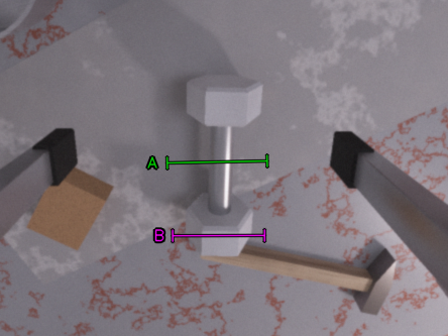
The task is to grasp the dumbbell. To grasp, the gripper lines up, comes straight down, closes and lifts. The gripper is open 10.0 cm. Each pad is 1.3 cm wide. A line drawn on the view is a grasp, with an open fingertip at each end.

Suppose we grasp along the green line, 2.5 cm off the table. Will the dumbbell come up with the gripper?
Yes
